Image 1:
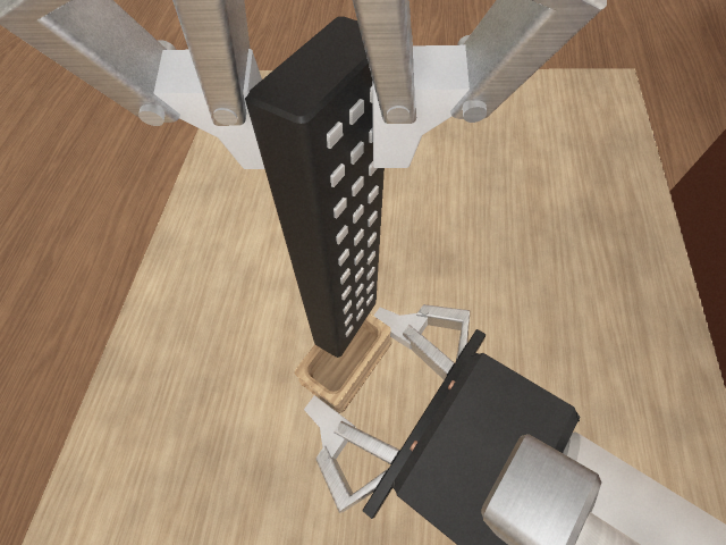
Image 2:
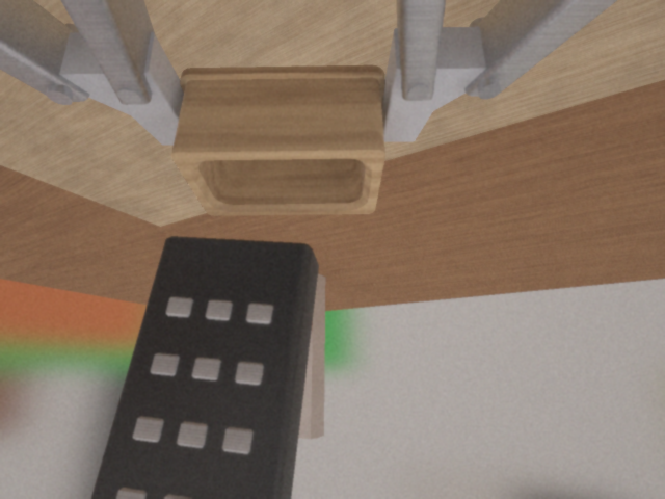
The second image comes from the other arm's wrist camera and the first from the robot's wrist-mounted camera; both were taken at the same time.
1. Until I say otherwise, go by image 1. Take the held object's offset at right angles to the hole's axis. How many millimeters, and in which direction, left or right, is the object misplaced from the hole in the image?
4.8 mm, right
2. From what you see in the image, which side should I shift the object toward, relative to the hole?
The left
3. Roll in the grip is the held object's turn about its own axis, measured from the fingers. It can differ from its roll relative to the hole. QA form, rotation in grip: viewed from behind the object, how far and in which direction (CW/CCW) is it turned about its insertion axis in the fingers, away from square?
30° CW
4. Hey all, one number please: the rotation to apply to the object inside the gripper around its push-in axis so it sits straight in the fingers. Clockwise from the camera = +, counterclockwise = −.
-30°
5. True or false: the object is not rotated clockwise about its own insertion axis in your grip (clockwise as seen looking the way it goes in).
False
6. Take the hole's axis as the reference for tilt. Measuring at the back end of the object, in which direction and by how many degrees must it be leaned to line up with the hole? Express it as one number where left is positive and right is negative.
+3°
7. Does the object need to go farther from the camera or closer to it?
Closer to the camera, by 9.5 mm.
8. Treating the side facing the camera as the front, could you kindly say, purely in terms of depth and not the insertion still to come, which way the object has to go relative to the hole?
Toward the front
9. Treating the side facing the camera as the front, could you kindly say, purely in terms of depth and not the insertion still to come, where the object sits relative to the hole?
Behind it
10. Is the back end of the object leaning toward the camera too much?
No
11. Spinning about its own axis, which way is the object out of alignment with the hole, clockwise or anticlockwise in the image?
It's out anticlockwise.
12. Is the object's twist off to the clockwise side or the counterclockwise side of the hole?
counterclockwise
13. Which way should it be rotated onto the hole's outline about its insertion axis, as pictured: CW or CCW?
CW
